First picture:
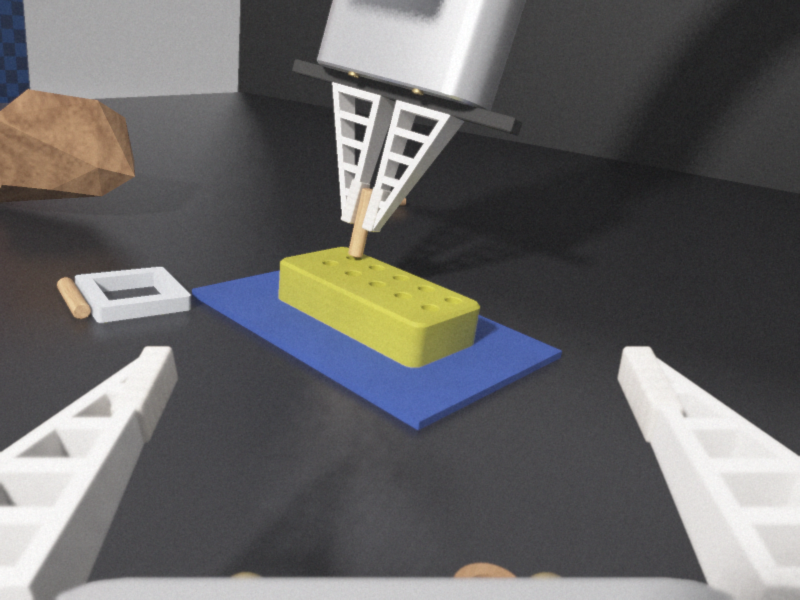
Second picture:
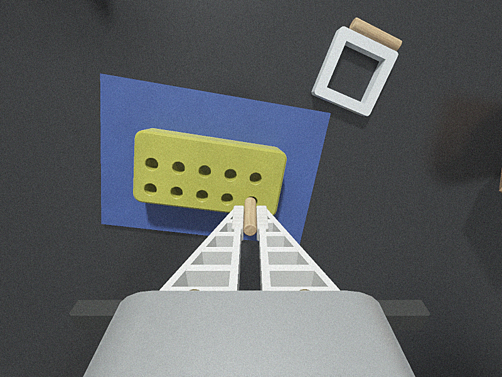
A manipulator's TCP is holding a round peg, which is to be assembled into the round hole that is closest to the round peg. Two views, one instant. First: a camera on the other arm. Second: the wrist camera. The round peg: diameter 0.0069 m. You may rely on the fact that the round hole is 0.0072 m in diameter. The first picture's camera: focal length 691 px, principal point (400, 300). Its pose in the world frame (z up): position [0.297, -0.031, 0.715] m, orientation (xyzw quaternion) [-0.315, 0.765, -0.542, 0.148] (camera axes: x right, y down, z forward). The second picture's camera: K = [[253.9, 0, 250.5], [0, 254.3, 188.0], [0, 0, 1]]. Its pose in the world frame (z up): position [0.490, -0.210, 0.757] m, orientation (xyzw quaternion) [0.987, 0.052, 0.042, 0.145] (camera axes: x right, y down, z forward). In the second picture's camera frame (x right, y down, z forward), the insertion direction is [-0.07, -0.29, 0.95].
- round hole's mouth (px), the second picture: (251, 202)
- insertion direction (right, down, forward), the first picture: [-0.12, 0.92, 0.37]
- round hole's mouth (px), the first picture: (354, 257)
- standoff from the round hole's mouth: 1.8 mm
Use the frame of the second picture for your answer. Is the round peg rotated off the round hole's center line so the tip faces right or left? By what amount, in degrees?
right, 5 degrees
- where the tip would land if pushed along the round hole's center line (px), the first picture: (354, 258)
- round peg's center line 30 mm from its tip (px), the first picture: (368, 193)
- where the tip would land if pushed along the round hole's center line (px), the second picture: (250, 201)
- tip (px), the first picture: (355, 255)
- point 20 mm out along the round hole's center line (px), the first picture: (358, 217)
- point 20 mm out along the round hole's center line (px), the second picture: (254, 215)
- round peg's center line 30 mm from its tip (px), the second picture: (250, 228)
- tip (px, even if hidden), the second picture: (250, 202)
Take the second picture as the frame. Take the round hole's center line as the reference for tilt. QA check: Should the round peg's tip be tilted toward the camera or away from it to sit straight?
The tip should be tilted 5° away from the camera.
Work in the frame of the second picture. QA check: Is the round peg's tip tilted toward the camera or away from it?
The tip is tilted 5° toward the camera.
